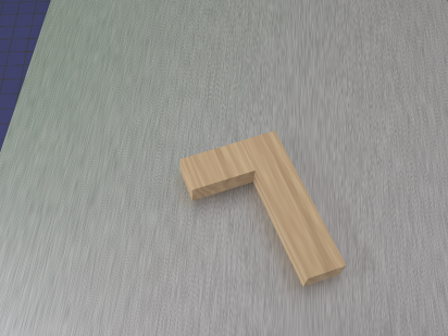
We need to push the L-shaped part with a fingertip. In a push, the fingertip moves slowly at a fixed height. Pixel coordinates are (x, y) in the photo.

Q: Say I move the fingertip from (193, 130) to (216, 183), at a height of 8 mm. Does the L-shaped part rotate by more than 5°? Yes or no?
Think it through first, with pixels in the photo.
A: In the photo, it goes mostly down.
The center of mass is at (266, 194).
The push's line passes left of the center of mass.
Pushing down, left of the center of mass, turns it counterclockwise.
Answer: Yes
